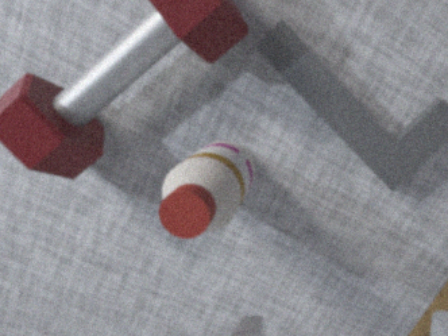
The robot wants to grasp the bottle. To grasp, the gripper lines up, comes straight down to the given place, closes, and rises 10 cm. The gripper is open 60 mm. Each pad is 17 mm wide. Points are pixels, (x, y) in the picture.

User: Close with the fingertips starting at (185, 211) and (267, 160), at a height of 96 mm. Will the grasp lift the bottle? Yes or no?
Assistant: No
